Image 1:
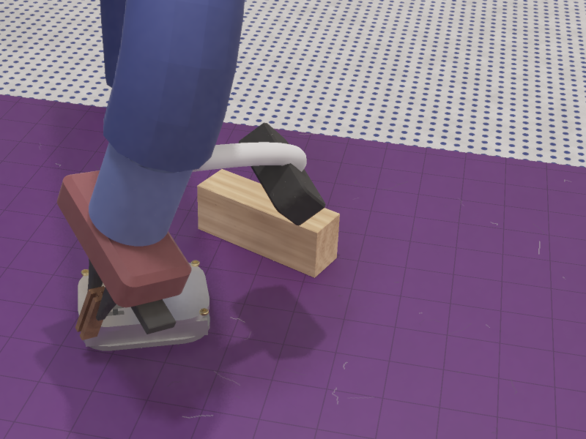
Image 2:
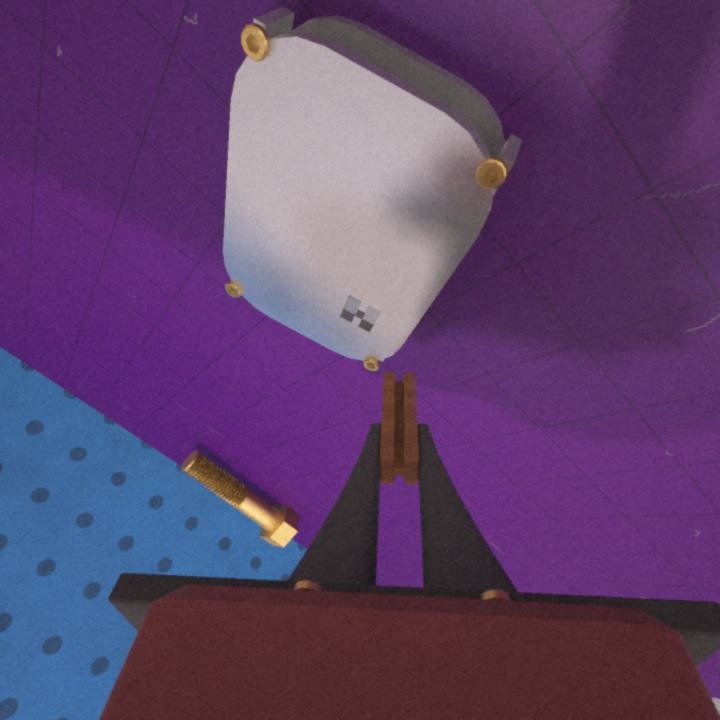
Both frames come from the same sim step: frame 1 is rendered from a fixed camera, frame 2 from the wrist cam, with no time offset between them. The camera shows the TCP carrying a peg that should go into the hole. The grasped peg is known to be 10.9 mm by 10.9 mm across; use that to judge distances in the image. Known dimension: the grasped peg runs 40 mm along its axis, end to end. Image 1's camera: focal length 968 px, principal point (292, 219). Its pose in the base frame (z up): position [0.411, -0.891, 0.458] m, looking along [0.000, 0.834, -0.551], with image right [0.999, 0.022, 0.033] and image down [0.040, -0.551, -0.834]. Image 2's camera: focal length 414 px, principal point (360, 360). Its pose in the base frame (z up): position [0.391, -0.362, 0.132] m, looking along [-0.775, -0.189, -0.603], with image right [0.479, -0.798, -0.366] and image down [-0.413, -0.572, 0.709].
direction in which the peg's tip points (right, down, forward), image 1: [-0.36, 0.69, 0.63]
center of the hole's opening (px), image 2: (359, 314)
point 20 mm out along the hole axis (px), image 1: (113, 286)
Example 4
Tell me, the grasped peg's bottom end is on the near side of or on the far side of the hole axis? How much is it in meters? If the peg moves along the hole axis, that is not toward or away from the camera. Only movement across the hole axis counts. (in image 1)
0.0233 m to the near side
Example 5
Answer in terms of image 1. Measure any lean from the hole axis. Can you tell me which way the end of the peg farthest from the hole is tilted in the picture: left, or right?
Right
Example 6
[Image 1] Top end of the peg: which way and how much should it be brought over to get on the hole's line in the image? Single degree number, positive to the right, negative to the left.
-17°
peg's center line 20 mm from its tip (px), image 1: (92, 313)
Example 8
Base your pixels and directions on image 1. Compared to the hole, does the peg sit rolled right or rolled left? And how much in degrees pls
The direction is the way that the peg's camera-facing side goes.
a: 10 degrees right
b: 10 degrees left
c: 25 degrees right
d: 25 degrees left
c
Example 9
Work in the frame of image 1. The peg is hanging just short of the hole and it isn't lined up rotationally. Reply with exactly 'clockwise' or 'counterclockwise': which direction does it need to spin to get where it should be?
clockwise
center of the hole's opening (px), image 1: (115, 309)
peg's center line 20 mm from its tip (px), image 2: (399, 423)
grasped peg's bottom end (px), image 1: (86, 332)
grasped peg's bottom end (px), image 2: (399, 383)
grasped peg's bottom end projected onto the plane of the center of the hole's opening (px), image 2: (401, 378)
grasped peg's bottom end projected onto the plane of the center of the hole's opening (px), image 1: (86, 335)
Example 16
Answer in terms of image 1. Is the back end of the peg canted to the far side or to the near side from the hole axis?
near side
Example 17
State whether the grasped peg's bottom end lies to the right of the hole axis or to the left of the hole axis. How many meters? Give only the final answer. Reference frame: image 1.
0.0204 m left
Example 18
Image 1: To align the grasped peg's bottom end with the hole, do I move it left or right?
right
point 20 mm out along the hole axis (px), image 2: (335, 357)
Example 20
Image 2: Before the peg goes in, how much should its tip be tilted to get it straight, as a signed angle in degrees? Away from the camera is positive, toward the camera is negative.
-17°
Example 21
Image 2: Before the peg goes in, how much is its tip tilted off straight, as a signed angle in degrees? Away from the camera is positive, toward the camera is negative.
+17°
